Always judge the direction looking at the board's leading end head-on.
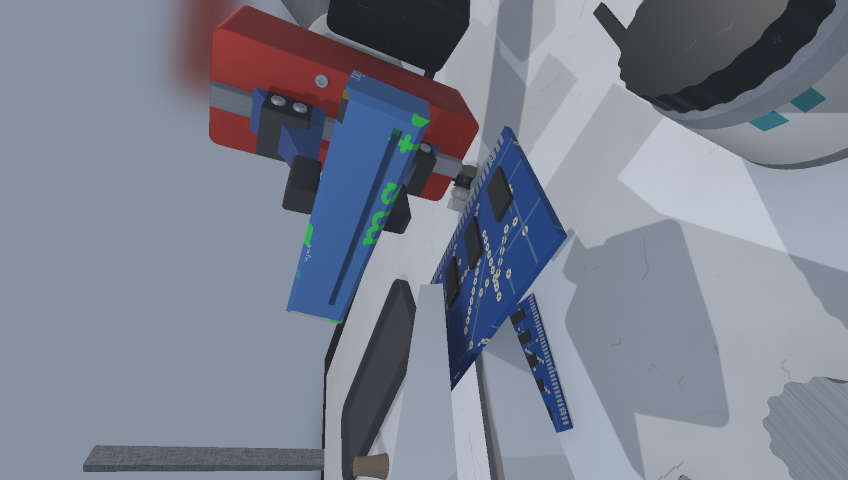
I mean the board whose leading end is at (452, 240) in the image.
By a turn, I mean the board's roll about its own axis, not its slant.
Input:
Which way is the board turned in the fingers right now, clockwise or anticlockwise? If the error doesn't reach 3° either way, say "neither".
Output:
Anticlockwise
